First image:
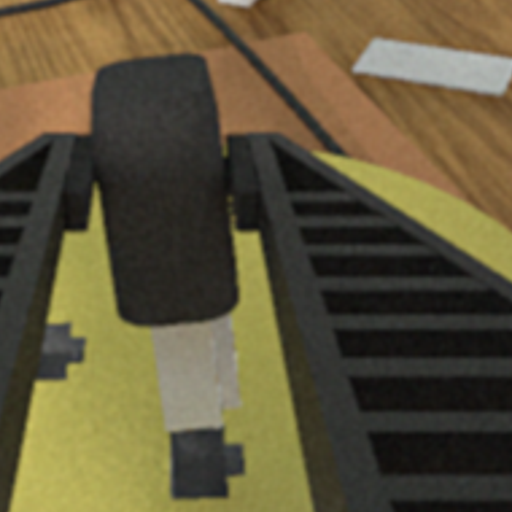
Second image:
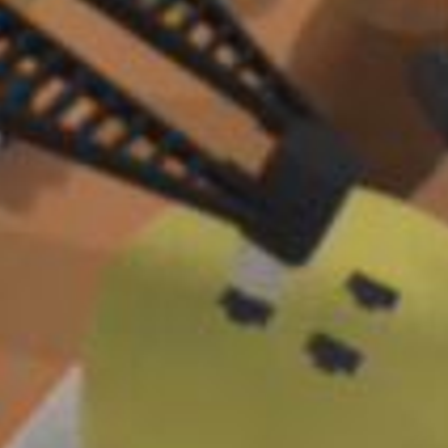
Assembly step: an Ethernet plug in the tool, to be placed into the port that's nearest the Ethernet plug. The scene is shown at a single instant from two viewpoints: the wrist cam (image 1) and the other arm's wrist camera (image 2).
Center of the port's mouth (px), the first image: (198, 461)
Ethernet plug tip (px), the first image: (194, 401)
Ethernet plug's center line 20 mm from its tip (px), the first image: (173, 251)
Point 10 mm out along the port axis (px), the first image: (194, 400)
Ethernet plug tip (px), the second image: (253, 276)
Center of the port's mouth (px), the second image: (246, 305)
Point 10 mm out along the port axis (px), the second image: (252, 275)
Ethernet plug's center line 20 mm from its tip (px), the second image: (284, 218)
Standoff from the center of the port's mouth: 10 mm
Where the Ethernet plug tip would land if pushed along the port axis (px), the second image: (247, 305)
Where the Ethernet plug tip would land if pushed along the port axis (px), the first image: (197, 460)
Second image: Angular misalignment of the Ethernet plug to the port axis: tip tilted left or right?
Left
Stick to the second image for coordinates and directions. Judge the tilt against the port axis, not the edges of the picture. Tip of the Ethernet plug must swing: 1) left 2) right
2
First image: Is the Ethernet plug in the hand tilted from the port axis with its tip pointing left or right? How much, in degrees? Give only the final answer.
4° right
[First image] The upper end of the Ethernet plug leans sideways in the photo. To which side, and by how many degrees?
Left, 4°
